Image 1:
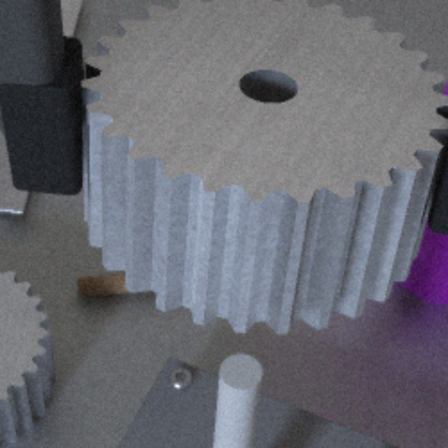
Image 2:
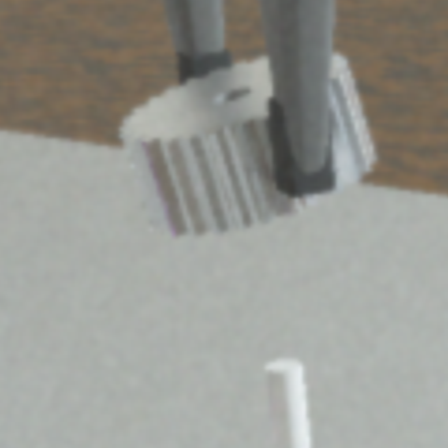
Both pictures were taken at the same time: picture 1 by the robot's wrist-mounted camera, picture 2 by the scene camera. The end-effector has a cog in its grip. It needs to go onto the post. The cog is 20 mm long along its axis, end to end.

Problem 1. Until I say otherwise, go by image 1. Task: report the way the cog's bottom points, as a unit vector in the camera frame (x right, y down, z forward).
[-0.06, 0.61, 0.79]
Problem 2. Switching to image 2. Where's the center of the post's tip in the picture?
[283, 365]
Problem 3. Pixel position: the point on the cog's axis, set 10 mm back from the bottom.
[247, 141]
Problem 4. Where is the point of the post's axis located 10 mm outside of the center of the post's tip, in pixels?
[278, 316]
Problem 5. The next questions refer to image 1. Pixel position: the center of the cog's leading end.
[252, 218]
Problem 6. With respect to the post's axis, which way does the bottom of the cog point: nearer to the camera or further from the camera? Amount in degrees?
11 degrees nearer
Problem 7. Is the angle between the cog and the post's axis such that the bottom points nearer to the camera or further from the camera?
Nearer
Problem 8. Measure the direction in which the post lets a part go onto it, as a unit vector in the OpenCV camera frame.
[-0.03, 0.45, 0.89]
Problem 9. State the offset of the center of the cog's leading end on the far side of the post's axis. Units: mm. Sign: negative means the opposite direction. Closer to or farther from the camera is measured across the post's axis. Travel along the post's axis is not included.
+1
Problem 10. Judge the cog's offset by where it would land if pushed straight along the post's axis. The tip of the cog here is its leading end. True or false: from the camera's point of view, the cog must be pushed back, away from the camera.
False
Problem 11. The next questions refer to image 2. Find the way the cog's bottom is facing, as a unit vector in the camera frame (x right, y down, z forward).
[0.29, 0.93, 0.23]
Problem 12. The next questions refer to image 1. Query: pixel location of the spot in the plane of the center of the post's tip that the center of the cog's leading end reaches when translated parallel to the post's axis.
[236, 367]
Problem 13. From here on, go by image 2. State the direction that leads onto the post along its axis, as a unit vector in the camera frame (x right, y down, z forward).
[0.10, 0.98, 0.19]
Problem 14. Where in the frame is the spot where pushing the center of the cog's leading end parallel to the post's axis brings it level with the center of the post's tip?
[281, 367]
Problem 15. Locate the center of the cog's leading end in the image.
[262, 189]
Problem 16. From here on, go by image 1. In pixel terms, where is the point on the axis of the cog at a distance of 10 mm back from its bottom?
[260, 154]
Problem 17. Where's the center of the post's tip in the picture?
[241, 371]
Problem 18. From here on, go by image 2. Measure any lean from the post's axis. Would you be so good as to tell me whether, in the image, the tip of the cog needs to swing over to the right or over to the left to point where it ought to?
It needs to swing 11° over to the left.
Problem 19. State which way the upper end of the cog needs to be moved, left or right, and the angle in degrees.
Right, 11 degrees
